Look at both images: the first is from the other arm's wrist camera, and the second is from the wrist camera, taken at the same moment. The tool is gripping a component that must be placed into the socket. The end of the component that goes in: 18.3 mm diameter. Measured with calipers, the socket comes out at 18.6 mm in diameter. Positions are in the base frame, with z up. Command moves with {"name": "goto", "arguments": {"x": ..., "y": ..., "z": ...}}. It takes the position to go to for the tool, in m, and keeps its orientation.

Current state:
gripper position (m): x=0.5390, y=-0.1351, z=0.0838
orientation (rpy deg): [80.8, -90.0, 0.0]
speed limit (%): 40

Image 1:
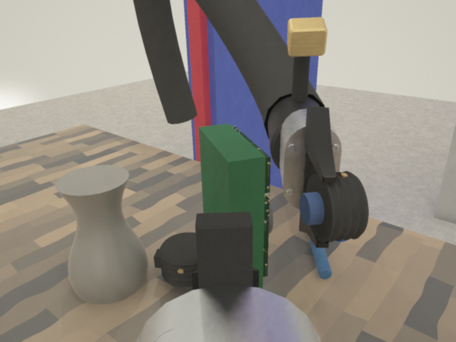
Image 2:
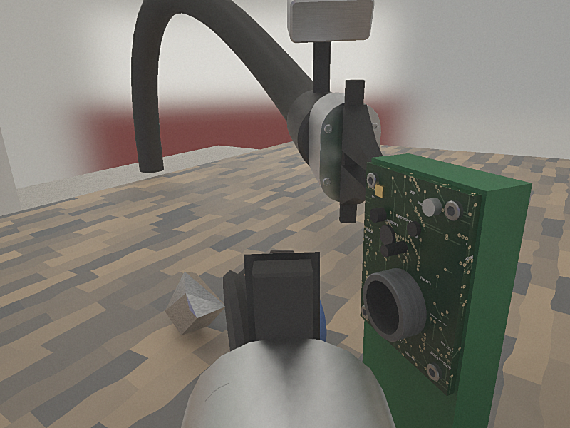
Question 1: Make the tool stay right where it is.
{"name": "goto", "arguments": {"x": 0.5390, "y": -0.1351, "z": 0.0838}}
